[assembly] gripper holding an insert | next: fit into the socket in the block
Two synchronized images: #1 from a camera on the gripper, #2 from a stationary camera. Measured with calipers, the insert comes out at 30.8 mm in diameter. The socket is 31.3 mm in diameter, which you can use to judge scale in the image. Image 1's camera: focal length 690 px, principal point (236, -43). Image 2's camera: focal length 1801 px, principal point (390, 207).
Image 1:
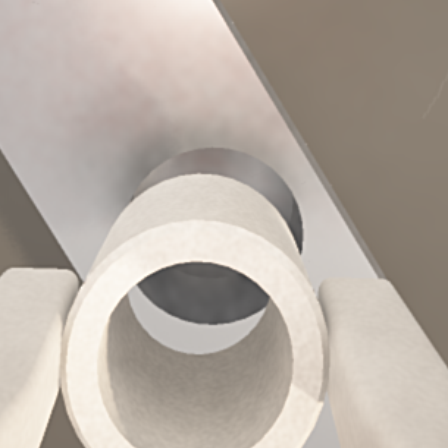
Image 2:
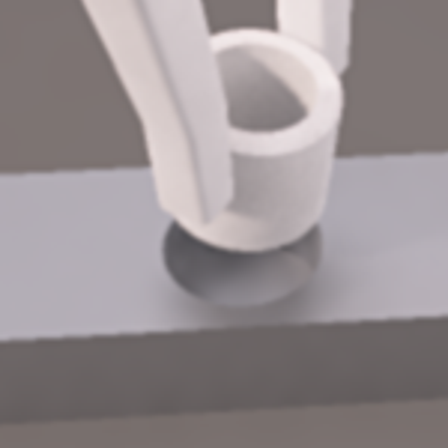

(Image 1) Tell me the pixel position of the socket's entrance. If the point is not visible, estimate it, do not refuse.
(213, 236)
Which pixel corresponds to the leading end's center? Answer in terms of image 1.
(199, 277)
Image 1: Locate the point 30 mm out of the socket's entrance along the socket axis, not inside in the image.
(212, 340)
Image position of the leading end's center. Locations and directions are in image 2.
(245, 187)
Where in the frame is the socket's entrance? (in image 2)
(242, 245)
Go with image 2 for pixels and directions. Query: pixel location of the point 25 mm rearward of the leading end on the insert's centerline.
(255, 95)
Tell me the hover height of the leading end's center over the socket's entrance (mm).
14.2 mm
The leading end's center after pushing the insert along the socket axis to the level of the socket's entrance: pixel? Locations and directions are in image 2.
(248, 239)
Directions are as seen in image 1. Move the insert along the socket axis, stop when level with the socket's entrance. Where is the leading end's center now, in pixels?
(201, 235)
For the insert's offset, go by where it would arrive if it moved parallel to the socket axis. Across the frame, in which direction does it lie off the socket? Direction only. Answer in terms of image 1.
left
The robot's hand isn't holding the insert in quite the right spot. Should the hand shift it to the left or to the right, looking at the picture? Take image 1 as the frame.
It should shift it to the right.
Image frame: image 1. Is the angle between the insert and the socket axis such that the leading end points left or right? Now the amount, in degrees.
0 deg
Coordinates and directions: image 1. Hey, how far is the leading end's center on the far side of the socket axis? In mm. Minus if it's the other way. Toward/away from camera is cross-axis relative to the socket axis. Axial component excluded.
-0.1
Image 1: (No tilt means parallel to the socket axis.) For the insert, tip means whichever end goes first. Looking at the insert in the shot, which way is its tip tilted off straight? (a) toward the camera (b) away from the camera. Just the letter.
b
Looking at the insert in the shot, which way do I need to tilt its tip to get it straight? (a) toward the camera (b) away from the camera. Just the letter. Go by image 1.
a
